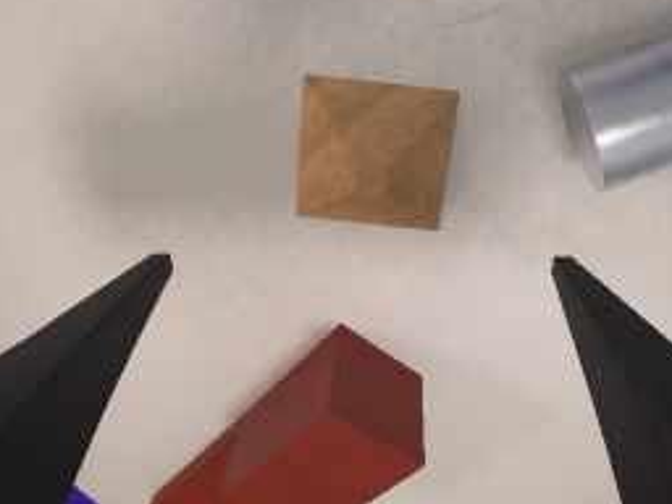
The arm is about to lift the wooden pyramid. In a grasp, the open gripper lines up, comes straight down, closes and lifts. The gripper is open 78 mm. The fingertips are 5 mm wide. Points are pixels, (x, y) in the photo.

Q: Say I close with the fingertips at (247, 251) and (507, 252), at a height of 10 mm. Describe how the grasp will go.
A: The fingers miss it, and close on air.
